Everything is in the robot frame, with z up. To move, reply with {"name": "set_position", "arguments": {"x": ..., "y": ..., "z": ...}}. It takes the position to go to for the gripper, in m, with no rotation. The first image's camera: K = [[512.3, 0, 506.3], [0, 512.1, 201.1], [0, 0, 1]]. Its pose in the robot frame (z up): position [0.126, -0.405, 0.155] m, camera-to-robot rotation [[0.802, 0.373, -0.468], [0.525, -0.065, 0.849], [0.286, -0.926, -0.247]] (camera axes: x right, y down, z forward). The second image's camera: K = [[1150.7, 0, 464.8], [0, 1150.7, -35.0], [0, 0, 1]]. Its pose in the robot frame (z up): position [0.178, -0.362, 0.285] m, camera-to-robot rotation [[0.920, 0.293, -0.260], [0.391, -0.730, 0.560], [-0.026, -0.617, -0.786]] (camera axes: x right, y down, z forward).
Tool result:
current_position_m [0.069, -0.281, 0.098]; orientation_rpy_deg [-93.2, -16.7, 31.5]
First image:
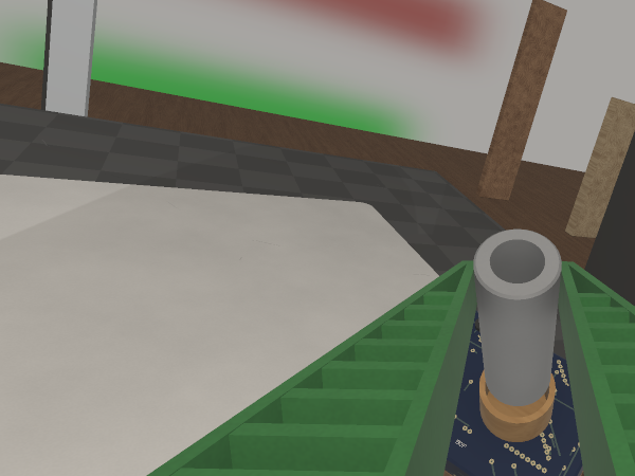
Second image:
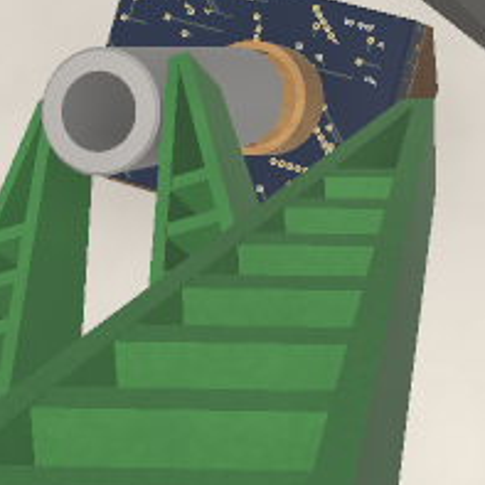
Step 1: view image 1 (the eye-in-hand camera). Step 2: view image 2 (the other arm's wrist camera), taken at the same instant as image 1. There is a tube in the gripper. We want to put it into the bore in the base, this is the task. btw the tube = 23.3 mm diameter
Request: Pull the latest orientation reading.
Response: [-93.2, -16.7, 31.5]
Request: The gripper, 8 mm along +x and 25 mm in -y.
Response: {"name": "set_position", "arguments": {"x": 0.077, "y": -0.306, "z": 0.098}}
